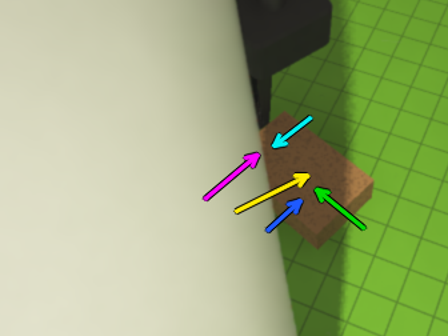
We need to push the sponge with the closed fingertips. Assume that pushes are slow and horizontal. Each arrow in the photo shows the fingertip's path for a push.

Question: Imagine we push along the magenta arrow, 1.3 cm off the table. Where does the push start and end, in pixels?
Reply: From [205, 198] to [257, 155]

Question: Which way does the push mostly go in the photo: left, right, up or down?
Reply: right

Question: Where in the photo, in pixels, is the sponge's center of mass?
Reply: [300, 178]

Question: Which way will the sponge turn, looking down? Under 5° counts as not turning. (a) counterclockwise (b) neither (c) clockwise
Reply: c
